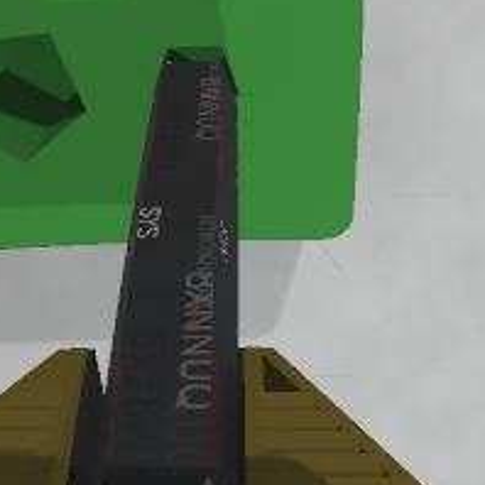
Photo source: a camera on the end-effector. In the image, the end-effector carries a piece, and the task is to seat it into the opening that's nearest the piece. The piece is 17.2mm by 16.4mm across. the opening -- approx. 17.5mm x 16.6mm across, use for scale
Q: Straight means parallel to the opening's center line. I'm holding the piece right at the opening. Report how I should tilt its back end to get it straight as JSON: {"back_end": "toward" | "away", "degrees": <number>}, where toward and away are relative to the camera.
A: {"back_end": "toward", "degrees": 10}
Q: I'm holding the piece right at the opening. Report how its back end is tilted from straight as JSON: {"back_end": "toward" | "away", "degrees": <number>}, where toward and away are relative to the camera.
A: {"back_end": "away", "degrees": 10}
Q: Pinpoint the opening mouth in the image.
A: [194, 83]
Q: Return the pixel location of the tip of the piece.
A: [194, 91]
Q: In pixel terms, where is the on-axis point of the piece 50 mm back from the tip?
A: [180, 249]
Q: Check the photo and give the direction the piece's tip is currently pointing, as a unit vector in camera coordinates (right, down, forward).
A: [0.00, -0.79, 0.62]
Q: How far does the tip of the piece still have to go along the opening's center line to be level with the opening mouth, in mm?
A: 2.4 mm
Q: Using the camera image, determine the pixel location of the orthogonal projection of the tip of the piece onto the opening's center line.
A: [193, 86]
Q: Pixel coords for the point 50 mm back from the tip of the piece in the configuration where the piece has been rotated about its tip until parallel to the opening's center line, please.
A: [172, 199]
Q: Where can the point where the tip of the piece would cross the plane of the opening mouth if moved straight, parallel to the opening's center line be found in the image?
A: [194, 87]
